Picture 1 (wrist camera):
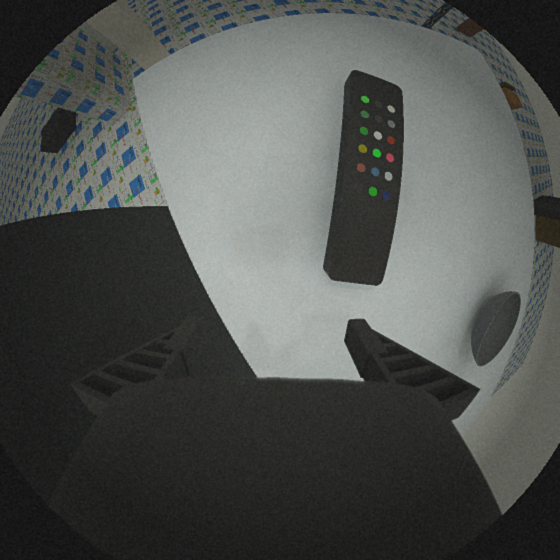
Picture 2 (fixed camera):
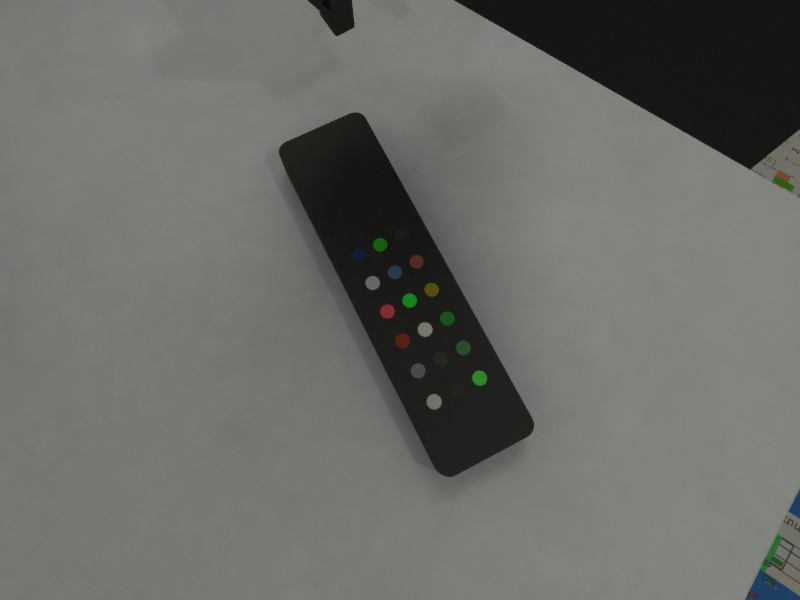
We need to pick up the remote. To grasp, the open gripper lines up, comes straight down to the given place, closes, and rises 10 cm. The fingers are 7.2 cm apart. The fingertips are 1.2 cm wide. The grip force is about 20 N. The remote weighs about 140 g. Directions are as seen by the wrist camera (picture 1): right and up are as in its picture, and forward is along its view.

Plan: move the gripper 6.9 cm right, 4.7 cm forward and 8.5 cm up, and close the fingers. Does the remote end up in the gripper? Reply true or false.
true

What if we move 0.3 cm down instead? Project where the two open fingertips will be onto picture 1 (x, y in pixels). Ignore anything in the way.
(206, 333) and (345, 336)

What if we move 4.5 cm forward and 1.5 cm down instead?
(228, 334) and (325, 335)

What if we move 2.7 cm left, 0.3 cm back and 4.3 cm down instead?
(171, 393) and (292, 405)

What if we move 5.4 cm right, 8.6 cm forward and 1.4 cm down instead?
(297, 322) and (368, 320)
